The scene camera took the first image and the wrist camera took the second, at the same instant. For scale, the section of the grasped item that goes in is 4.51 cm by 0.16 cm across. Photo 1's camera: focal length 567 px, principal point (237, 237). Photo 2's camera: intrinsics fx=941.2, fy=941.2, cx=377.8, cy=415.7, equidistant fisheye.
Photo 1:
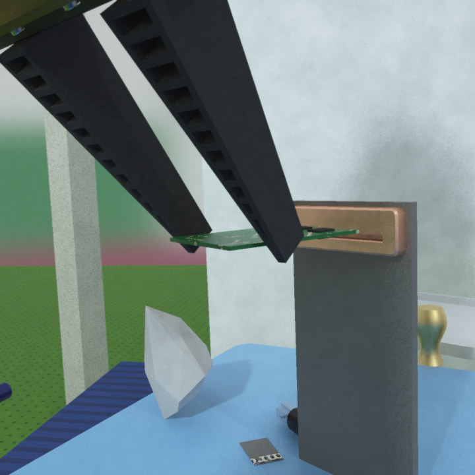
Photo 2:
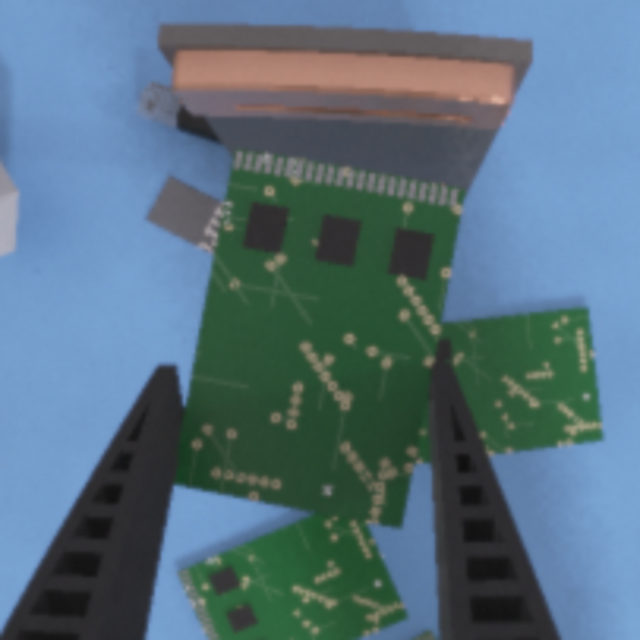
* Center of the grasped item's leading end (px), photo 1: (322, 228)
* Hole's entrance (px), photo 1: (339, 235)
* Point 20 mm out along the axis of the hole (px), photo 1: (311, 240)
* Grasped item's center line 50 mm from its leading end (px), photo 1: (231, 239)
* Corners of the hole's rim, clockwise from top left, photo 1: (302, 230), (381, 235), (381, 241), (302, 235)
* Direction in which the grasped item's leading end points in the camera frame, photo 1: [0.82, -0.10, 0.56]
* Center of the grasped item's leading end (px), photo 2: (350, 168)
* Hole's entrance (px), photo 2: (352, 111)
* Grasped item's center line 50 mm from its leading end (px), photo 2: (301, 424)
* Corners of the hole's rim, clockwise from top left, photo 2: (237, 105), (468, 117), (467, 120), (239, 109)
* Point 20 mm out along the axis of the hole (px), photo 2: (346, 209)
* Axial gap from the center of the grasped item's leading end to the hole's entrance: 12.7 mm
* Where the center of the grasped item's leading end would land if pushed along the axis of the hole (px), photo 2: (354, 105)
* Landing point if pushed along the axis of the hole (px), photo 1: (340, 225)
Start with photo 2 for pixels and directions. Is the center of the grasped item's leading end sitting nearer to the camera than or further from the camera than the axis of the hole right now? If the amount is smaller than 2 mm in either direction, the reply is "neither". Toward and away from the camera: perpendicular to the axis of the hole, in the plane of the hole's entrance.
Nearer
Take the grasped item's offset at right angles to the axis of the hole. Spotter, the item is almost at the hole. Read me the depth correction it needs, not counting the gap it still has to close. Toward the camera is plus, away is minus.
-4.8 mm
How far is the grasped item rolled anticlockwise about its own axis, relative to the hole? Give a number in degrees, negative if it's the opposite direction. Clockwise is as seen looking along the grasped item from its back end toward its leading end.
0
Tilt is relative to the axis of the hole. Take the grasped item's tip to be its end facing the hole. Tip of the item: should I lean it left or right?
Left.
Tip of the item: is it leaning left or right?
Right.
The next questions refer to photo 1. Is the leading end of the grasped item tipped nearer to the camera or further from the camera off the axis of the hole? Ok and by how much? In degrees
Nearer, 7°
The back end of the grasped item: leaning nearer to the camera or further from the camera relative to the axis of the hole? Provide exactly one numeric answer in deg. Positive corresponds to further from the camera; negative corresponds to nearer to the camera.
7
